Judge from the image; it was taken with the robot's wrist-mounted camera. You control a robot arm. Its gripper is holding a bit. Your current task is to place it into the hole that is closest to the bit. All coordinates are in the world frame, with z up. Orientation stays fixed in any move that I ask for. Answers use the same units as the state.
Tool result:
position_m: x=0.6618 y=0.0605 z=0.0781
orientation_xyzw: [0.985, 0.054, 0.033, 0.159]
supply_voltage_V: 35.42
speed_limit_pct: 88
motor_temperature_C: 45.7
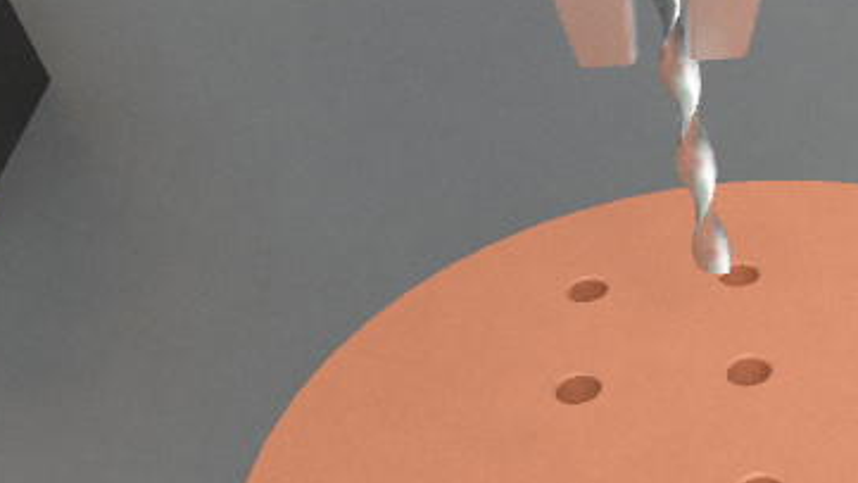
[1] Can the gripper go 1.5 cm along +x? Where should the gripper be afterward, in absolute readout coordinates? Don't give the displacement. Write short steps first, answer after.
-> Now at x=0.6618 y=0.0605 z=0.0781
Move by x=0.0150 y=0.0000 z=0.0000
x: 0.6618 + 0.0150 = 0.6768
y: 0.0605 + 0.0000 = 0.0605
z: 0.0781 + 0.0000 = 0.0781
Answer: x=0.6768 y=0.0605 z=0.0781
